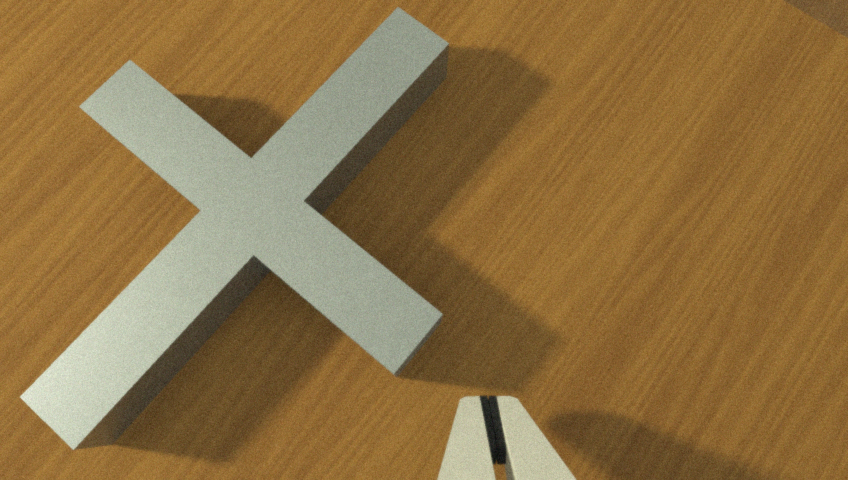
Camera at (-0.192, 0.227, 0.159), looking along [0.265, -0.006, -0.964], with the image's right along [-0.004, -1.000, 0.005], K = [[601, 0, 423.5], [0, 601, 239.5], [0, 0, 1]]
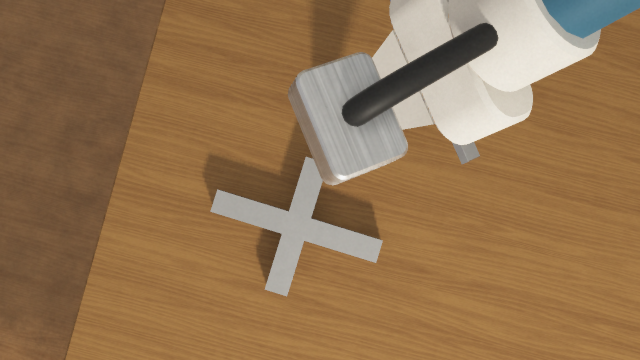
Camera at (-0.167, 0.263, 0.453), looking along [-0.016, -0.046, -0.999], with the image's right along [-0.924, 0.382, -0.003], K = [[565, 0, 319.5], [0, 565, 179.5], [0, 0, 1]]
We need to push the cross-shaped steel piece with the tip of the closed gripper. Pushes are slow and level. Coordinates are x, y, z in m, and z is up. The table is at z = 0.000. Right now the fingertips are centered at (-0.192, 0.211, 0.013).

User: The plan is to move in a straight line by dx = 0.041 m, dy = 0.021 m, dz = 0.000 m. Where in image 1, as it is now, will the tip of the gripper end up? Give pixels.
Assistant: (397, 234)

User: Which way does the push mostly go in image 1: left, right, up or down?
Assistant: up

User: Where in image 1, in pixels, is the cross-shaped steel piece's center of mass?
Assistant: (261, 216)

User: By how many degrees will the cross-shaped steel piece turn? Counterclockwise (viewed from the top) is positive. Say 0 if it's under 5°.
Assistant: 15

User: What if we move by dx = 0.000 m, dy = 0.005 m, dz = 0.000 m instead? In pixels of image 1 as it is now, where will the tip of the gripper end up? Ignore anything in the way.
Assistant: (465, 403)
